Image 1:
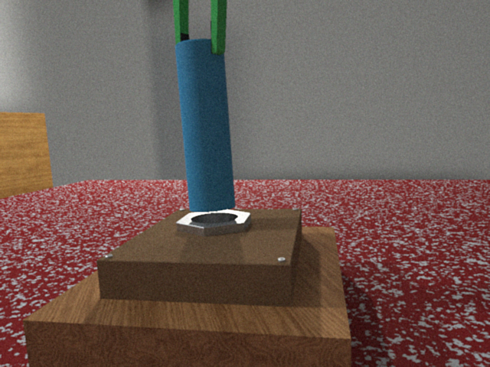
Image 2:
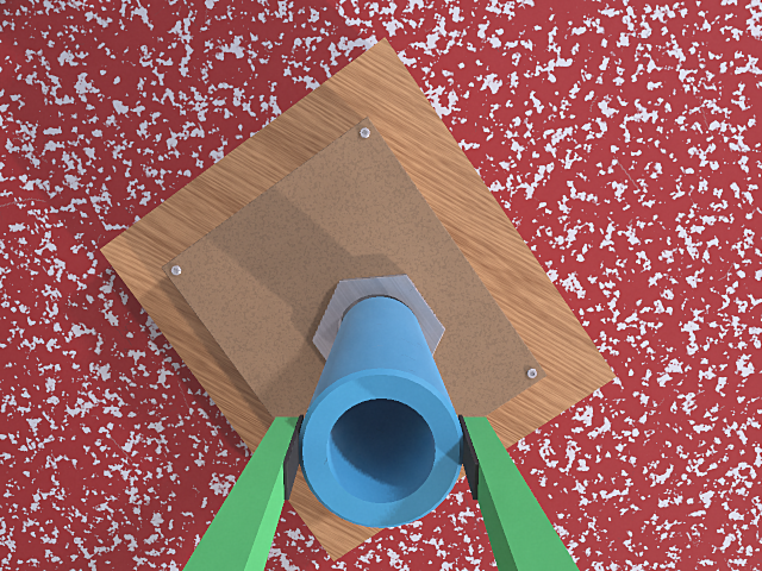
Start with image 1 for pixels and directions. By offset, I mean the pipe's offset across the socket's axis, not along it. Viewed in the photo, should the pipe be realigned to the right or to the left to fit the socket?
Right
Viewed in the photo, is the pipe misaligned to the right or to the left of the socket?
Left
